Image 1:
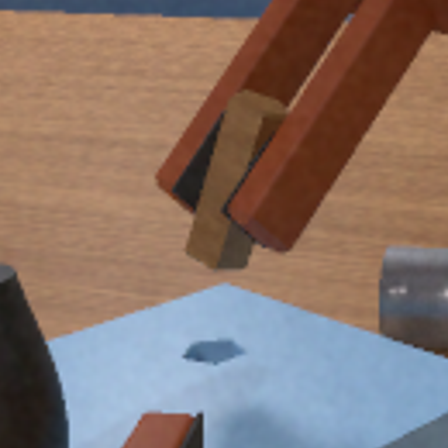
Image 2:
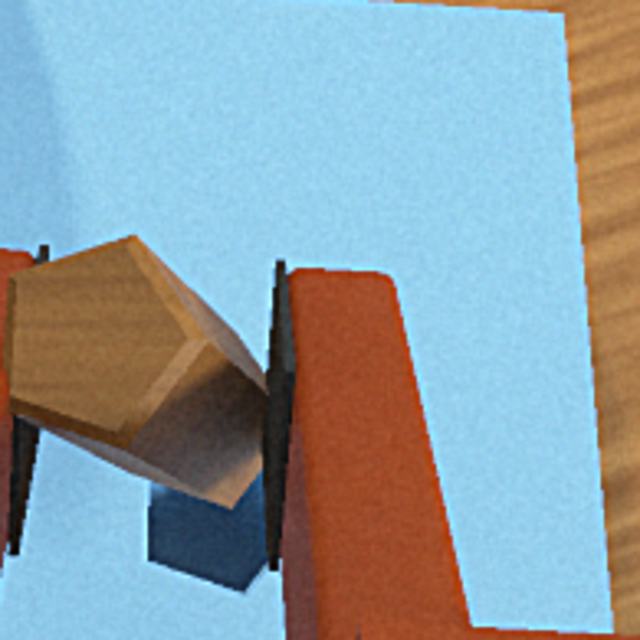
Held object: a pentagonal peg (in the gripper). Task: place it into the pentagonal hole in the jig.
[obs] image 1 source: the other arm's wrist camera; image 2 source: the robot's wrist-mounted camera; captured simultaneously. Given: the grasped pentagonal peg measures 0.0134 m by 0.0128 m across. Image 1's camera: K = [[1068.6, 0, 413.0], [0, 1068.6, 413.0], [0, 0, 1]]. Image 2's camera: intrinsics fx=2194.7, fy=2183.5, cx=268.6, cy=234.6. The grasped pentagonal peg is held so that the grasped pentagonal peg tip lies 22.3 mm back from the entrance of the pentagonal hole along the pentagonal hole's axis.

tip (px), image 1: (214, 259)
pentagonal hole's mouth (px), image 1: (214, 351)
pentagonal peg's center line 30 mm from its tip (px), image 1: (255, 128)
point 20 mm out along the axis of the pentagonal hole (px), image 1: (205, 266)
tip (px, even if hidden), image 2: (208, 421)
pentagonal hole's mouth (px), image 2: (217, 513)
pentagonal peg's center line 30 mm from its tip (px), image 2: (113, 354)
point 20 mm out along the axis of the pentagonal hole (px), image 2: (248, 433)
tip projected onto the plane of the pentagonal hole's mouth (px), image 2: (178, 511)
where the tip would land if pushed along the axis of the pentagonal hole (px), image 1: (223, 355)
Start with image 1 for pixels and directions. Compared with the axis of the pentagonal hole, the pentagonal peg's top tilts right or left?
right
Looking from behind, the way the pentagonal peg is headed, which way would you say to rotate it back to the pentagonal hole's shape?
Counterclockwise.
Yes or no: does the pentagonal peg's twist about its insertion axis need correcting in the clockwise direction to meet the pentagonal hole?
No
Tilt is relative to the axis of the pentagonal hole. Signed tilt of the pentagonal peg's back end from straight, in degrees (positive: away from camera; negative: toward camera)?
-8°
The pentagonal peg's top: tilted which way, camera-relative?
Toward the camera.
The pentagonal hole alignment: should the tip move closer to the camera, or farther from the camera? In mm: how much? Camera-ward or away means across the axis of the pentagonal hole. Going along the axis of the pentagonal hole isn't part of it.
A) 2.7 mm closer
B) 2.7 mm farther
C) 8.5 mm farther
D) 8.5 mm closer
B
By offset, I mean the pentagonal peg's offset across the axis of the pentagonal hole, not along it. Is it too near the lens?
Yes
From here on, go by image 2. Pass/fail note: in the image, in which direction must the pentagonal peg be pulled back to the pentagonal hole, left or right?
Right
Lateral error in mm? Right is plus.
-3.2 mm
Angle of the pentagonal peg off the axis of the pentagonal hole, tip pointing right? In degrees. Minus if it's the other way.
+13
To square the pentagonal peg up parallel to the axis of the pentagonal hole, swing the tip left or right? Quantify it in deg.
left, 13 degrees
